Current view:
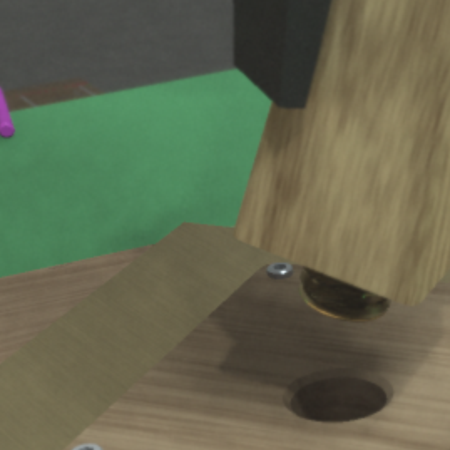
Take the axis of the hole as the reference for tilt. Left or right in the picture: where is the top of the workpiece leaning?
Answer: Right

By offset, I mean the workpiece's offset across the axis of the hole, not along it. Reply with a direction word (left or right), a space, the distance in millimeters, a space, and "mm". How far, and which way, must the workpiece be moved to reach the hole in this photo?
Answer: left 2.0 mm

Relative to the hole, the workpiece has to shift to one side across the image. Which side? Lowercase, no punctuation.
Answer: left

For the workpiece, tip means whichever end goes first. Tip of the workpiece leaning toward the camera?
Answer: No

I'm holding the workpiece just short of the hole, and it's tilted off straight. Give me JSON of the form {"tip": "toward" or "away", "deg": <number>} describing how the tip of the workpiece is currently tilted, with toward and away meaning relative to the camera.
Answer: {"tip": "away", "deg": 4}

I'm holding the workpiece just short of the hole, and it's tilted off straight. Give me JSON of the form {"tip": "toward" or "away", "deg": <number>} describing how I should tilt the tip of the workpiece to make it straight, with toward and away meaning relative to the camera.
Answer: {"tip": "toward", "deg": 4}

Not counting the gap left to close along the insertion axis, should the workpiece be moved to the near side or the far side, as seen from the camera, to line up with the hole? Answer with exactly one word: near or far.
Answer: far

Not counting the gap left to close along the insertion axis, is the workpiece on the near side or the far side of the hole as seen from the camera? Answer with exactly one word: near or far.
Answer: near
